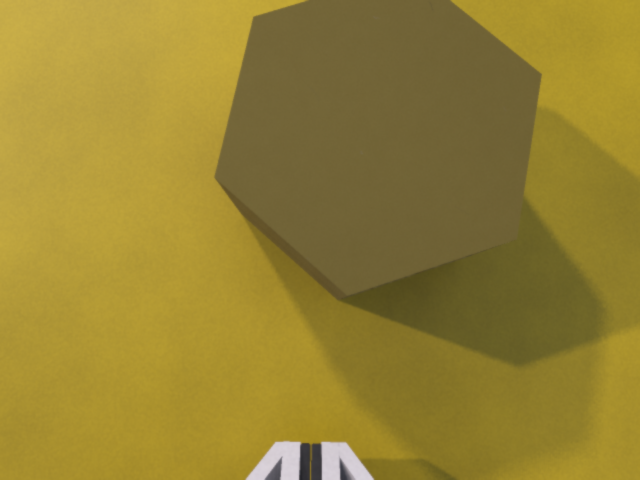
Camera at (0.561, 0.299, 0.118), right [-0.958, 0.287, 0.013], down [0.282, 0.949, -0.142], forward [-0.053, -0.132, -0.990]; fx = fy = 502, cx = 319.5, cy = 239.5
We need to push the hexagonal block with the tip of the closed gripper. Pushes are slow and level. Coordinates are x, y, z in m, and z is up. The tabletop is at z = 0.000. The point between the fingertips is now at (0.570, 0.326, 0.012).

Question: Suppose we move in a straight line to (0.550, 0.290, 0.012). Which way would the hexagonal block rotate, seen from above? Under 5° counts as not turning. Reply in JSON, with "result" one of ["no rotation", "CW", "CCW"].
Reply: {"result": "no rotation"}

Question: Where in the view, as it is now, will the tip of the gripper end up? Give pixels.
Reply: (349, 253)

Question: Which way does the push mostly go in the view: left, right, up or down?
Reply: up

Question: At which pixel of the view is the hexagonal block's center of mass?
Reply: (370, 154)

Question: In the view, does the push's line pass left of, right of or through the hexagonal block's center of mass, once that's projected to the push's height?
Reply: Through it
